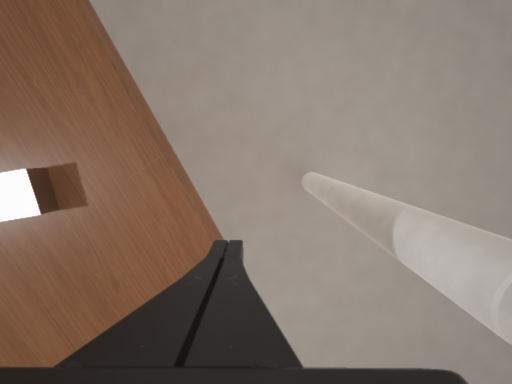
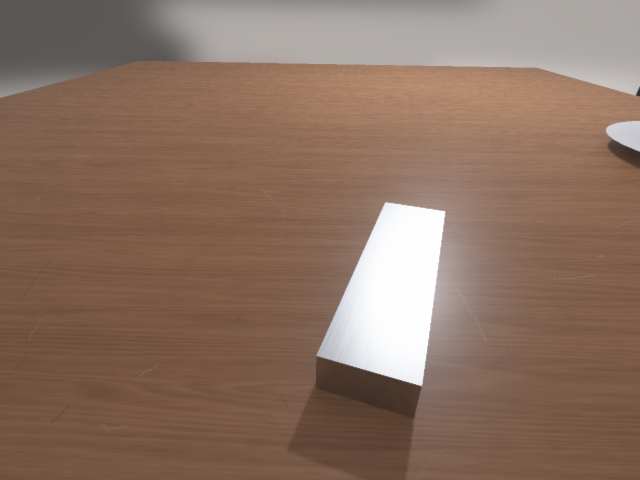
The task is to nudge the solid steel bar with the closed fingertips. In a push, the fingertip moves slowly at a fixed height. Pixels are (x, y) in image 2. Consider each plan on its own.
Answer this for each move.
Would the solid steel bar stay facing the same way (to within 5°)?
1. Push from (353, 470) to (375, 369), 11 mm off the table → Yes.
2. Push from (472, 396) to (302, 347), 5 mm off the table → No.
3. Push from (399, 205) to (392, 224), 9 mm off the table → Yes.
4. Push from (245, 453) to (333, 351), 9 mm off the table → Yes.
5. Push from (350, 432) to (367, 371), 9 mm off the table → Yes.
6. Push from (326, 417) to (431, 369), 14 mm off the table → No.
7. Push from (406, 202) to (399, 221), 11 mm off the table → Yes.
